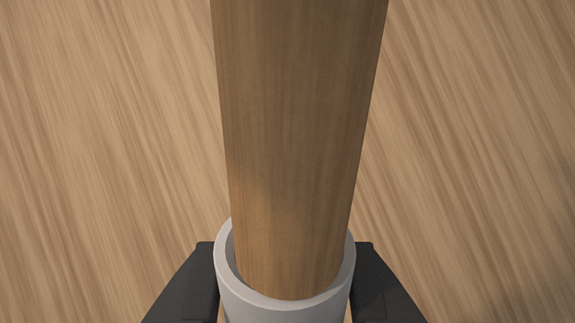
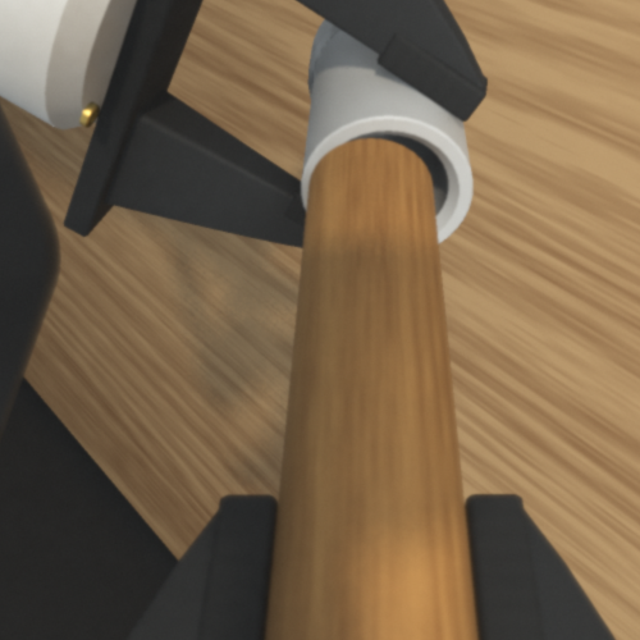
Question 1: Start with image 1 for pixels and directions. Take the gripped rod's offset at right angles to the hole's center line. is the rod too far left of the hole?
no

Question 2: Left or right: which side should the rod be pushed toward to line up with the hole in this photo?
left

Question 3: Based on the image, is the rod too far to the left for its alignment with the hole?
No

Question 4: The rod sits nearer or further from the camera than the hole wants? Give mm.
Nearer, 3.3 mm.
